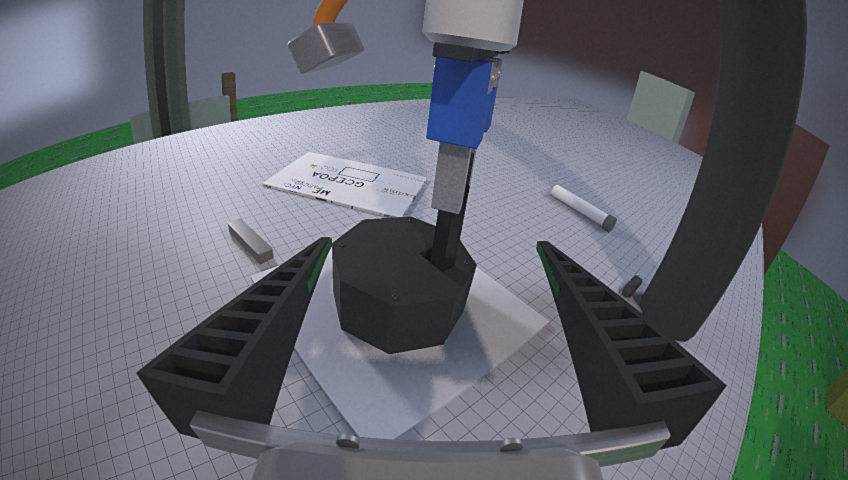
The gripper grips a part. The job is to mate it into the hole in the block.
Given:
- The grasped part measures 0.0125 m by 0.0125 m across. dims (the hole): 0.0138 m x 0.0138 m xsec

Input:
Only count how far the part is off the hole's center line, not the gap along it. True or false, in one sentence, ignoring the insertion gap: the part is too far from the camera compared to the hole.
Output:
False, it is not too far from the camera.

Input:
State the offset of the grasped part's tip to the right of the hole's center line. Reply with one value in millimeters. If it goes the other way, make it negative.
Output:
8.5

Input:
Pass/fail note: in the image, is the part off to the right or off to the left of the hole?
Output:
Off to the right

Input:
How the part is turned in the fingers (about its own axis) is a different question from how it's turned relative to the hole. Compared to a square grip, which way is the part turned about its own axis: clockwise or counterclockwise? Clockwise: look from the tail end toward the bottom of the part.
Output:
Clockwise

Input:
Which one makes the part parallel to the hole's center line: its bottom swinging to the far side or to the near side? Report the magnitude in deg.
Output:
Far side, 2°

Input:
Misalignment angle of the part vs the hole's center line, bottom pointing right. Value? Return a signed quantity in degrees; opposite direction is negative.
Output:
2
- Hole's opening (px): (432, 254)
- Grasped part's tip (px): (442, 264)
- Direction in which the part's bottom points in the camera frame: [-0.11, 0.84, 0.54]
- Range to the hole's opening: 27.0 cm

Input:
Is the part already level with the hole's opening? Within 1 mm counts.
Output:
Yes
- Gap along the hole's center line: 0.4 mm
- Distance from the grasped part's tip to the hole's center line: 13.1 mm
